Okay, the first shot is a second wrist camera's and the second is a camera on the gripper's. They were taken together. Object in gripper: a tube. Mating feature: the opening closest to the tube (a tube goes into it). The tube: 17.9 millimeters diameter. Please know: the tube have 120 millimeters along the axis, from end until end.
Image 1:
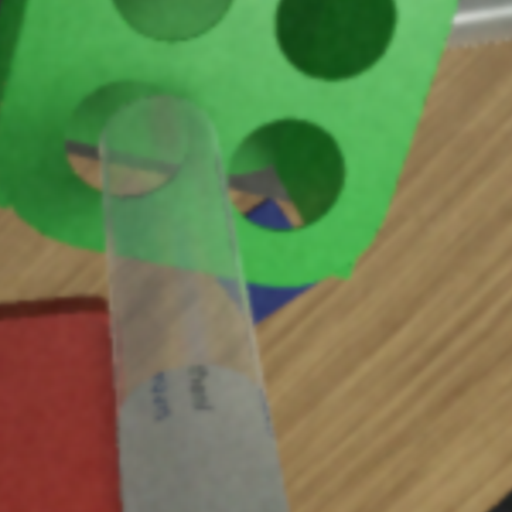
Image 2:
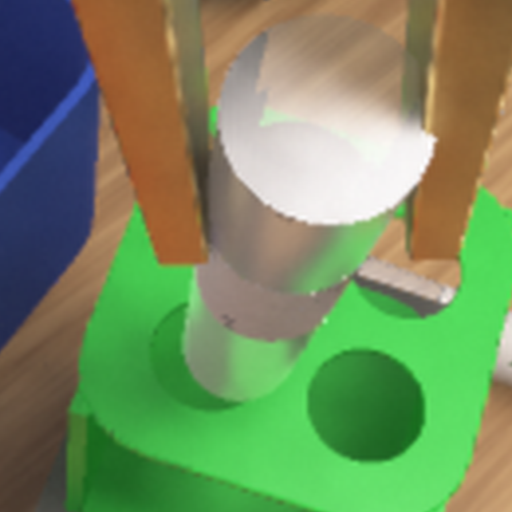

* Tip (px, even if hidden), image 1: x=158, y=142
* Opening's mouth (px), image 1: x=128, y=140
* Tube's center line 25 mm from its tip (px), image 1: x=171, y=242
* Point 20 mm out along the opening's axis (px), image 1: x=141, y=186
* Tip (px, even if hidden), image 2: x=240, y=345
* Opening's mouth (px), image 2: x=210, y=353
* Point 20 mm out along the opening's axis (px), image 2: x=223, y=301
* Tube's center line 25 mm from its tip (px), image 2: x=250, y=317
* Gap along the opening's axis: 3.0 mm
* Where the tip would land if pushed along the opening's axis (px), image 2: x=237, y=352
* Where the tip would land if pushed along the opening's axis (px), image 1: x=156, y=135

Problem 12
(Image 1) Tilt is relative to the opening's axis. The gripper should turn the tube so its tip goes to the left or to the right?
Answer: So the tip goes to the left.

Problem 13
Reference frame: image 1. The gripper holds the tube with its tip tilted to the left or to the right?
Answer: The tip is tilted to the right.

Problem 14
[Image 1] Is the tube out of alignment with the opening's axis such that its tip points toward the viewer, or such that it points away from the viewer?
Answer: Toward

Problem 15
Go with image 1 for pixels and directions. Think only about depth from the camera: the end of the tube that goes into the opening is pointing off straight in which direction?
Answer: Toward the camera

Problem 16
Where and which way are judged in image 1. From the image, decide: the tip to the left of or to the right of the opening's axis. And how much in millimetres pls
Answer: 4.3 mm right

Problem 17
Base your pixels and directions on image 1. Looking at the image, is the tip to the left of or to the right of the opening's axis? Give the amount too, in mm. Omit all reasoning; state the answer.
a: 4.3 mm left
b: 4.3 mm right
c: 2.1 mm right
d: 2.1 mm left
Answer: b
